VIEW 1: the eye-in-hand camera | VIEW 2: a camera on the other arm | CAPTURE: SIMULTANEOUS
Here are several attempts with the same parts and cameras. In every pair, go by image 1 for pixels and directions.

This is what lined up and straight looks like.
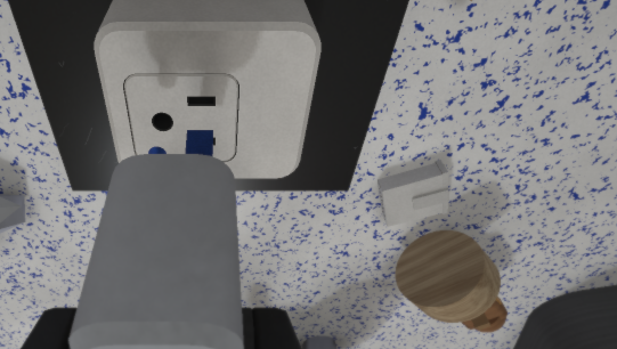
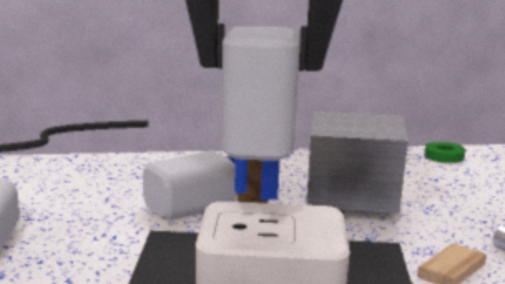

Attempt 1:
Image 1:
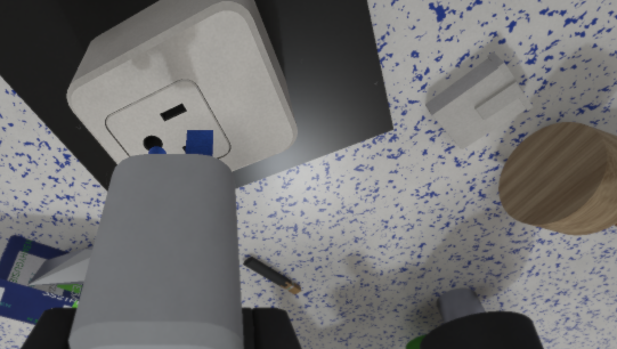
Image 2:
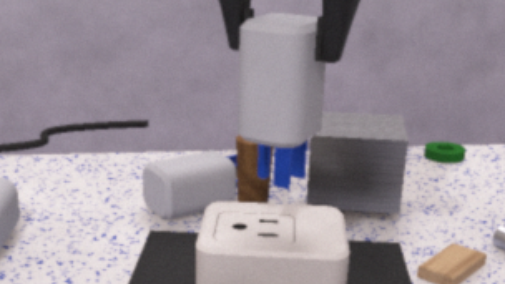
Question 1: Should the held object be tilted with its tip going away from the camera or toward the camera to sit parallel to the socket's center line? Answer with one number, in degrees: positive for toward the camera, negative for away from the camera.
0
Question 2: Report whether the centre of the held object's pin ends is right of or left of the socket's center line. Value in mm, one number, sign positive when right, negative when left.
3.6
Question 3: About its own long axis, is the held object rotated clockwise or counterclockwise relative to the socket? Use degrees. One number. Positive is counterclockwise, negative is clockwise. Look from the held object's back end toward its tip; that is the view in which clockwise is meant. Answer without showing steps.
-27
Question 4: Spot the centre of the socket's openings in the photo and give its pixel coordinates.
(169,136)

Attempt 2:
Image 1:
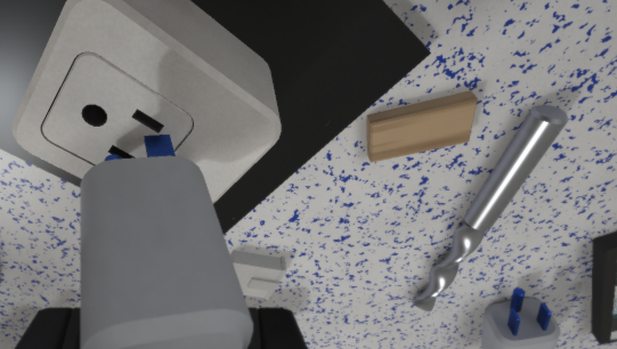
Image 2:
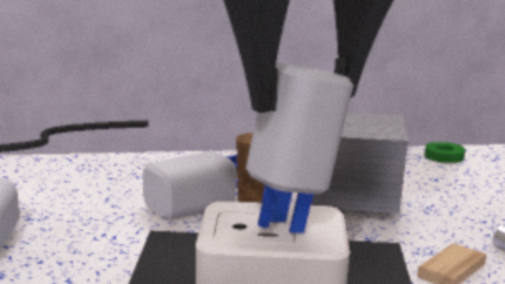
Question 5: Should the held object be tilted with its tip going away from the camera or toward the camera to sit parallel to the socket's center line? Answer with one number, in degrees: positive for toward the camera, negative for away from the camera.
6
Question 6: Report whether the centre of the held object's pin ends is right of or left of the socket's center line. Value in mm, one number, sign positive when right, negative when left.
6.6
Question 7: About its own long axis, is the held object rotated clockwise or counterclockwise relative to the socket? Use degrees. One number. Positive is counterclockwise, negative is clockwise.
32
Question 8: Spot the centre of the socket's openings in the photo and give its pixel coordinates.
(116,128)
